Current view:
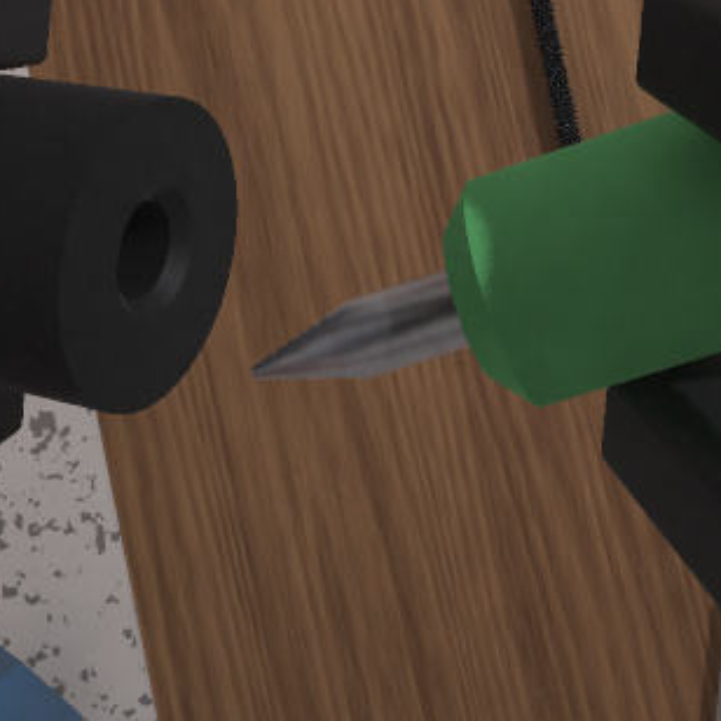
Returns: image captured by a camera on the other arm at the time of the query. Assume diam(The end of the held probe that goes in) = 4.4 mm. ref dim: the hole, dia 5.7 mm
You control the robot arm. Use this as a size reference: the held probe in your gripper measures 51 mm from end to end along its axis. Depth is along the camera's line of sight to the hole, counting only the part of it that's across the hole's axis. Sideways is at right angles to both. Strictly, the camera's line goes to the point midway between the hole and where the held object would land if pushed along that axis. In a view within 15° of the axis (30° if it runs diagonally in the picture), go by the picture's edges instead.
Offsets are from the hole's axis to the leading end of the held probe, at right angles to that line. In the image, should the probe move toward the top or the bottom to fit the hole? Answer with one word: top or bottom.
top
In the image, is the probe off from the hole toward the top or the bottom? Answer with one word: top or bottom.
bottom
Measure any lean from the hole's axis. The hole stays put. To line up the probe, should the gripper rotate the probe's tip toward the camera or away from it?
Rotate the tip 5° away from the camera.
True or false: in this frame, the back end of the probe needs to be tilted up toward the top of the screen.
False
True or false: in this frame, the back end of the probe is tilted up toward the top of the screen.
True
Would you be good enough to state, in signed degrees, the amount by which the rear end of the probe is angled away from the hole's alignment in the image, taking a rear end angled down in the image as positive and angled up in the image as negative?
-27°
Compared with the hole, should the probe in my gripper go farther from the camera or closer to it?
It should go closer to the camera.
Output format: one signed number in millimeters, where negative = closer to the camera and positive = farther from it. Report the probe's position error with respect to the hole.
2
